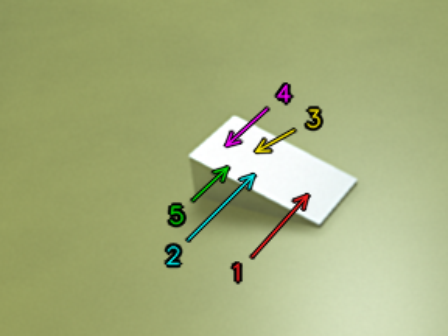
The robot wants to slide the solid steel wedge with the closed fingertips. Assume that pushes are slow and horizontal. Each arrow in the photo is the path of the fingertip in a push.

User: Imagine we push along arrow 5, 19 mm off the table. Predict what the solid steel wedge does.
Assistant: It slides, and turns clockwise by about 15° (seen from above).
